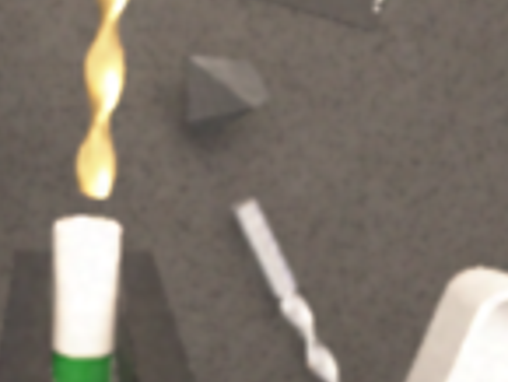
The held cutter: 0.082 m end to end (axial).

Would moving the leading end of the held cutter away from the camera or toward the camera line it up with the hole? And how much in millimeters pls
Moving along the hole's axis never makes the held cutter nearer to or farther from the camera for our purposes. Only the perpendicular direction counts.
Can't tell exactly from this view: somewhere between 4 mm toward and 8 mm away. I'd look again from closer, or from another side.
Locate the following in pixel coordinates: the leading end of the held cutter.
[92, 192]
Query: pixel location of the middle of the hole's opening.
[87, 223]
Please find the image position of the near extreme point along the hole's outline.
[87, 228]
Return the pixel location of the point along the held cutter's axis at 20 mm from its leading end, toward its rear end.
[104, 70]
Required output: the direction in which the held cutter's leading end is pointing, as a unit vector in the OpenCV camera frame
[-0.08, 0.97, 0.22]
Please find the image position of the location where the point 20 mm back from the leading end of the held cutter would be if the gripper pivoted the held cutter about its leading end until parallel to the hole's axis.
[98, 70]
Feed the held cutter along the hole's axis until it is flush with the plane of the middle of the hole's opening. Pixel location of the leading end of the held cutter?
[91, 223]
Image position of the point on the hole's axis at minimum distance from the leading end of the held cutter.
[89, 192]
